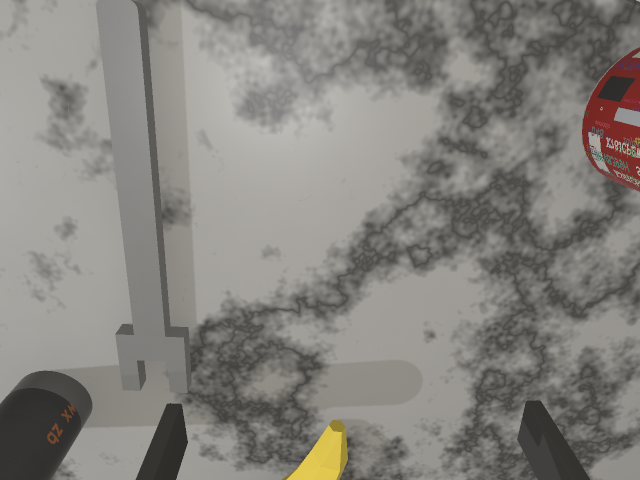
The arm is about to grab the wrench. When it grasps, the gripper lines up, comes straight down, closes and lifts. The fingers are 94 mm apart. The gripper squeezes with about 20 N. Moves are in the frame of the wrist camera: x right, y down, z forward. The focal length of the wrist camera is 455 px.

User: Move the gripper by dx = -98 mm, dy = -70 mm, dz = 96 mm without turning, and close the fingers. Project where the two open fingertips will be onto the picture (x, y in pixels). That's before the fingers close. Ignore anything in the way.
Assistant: [44, 200] and [235, 199]

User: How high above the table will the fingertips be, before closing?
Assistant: 6 mm

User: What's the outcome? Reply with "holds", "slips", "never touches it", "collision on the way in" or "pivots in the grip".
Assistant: holds

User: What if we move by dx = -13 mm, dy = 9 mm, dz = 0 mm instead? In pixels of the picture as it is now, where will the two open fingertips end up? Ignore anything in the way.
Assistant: [139, 454] and [474, 451]

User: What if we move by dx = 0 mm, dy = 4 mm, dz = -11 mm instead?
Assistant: [173, 454] and [537, 450]

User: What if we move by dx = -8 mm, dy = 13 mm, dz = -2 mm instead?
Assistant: [156, 469] and [494, 466]
